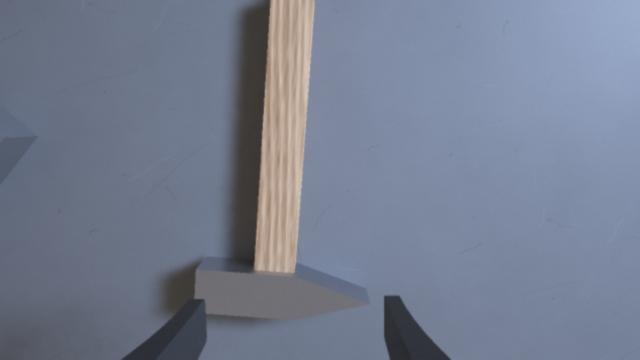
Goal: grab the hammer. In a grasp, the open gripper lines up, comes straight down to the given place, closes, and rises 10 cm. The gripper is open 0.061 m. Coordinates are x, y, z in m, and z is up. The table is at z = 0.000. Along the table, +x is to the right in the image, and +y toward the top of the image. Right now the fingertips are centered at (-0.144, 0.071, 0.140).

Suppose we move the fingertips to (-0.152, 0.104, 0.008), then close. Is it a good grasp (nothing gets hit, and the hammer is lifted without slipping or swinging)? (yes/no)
no

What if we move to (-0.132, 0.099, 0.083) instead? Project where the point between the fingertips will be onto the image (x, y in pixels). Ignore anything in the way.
(328, 208)

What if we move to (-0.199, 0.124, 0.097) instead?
(168, 155)
